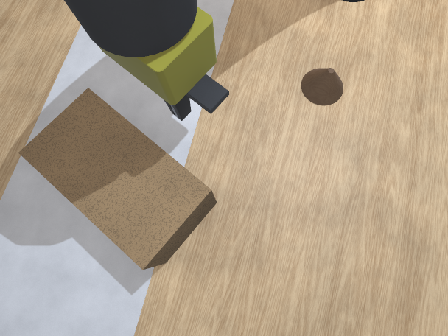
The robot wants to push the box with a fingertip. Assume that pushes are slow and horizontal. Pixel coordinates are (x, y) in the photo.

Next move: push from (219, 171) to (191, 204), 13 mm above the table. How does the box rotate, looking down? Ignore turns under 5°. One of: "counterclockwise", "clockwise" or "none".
clockwise
